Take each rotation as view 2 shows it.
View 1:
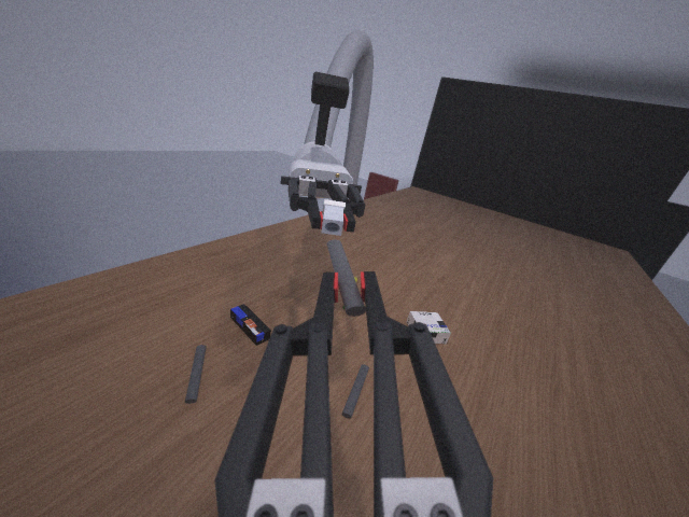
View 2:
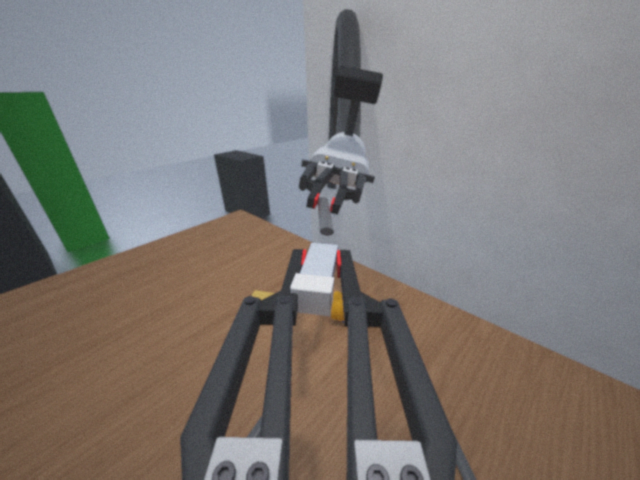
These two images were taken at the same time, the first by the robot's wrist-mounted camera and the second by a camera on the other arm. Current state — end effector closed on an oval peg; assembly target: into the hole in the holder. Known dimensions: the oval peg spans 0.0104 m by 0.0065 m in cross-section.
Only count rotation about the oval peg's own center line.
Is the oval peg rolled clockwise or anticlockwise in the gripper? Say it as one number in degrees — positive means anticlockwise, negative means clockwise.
6
